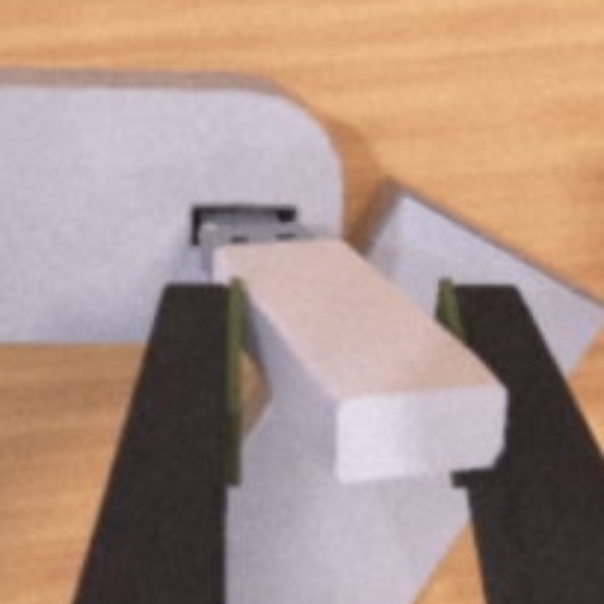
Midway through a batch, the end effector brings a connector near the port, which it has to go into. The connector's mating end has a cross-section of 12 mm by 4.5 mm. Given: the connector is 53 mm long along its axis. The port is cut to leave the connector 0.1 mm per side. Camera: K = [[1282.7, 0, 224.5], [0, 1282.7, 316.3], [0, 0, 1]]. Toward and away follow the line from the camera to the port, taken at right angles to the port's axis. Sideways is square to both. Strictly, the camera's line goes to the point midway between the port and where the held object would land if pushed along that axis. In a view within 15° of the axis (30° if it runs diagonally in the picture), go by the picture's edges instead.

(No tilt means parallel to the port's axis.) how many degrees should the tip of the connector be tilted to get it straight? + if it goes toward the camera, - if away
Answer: -3°
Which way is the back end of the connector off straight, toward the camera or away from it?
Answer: Away from the camera, by 3°.
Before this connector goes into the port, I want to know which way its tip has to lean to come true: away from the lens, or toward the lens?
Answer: Away from the lens
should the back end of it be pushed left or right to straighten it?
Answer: left
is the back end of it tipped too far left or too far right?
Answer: right
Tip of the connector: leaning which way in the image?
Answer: Left
